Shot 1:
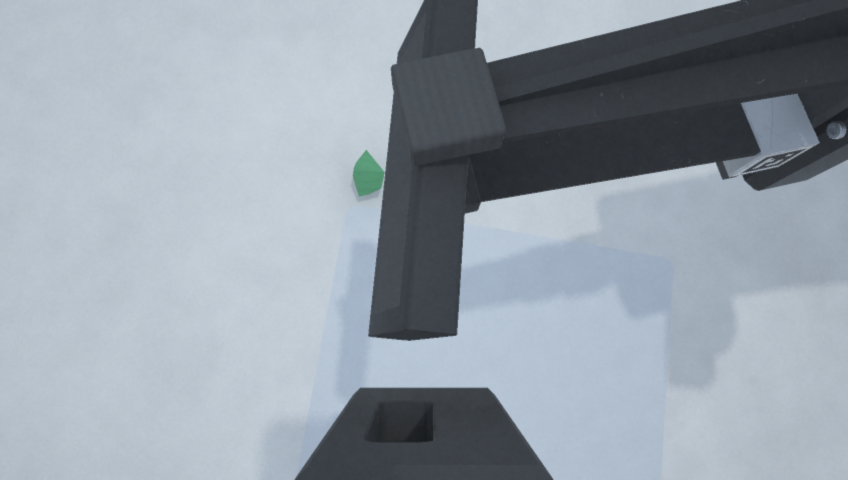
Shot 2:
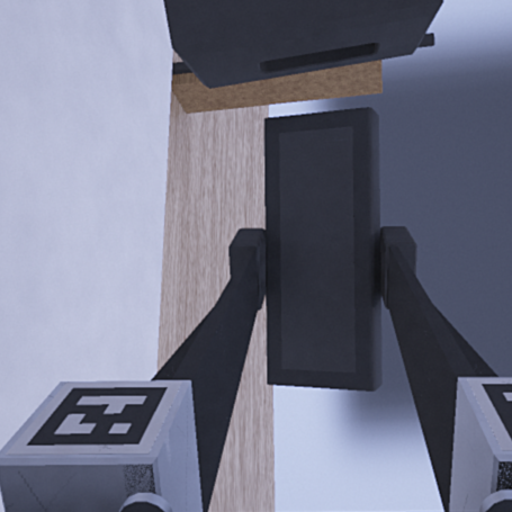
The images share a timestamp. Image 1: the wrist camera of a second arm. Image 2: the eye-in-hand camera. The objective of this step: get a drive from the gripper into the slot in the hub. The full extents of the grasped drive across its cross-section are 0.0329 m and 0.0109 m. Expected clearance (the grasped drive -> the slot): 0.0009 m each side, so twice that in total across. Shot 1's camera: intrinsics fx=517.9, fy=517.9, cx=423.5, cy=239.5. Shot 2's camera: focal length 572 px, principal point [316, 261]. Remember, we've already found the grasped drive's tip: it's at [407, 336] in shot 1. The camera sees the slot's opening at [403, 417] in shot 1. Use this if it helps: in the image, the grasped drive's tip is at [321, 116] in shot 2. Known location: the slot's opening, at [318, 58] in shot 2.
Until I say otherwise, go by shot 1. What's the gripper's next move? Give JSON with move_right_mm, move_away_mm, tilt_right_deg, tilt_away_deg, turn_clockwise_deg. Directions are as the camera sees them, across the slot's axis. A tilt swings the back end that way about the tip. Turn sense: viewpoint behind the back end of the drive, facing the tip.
{"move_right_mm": -0.8, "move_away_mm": -2.1, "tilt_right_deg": -5, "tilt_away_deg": -8, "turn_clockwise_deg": 18}
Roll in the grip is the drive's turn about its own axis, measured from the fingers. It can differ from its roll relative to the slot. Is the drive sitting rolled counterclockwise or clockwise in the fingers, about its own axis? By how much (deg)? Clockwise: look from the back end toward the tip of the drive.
counterclockwise, 18°
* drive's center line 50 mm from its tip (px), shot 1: [425, 126]
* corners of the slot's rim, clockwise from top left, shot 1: [380, 400], [432, 400], [435, 441], [363, 441]
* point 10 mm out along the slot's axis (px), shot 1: [403, 369]
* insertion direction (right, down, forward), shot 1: [0.00, 0.99, -0.10]
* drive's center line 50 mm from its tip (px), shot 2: [323, 287]
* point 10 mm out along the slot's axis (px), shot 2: [324, 93]
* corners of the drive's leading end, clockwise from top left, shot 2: [261, 117], [371, 106], [380, 115], [276, 126]
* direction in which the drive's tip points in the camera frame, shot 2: [-0.01, -1.00, 0.00]
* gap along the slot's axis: 16.7 mm
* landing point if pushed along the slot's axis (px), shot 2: [311, 59]
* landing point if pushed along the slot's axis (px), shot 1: [407, 415]
